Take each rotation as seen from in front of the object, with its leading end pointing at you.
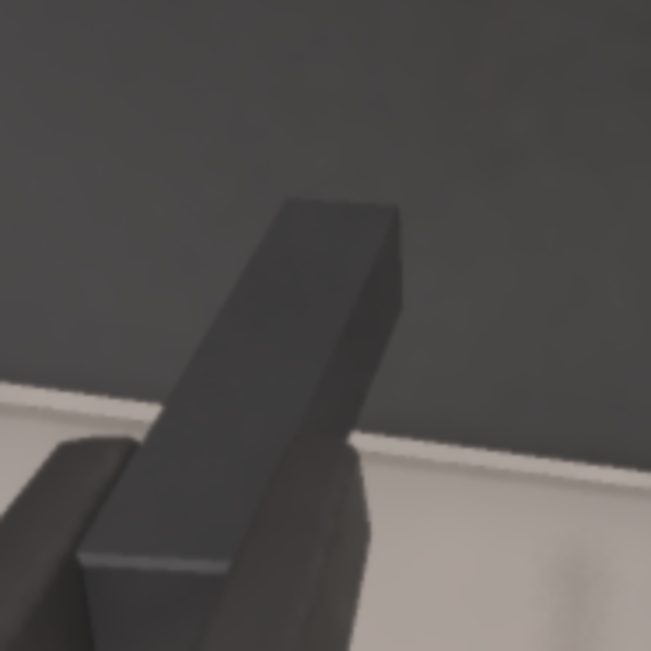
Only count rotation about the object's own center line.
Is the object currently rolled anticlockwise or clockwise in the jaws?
Anticlockwise
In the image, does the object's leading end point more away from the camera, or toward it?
Away
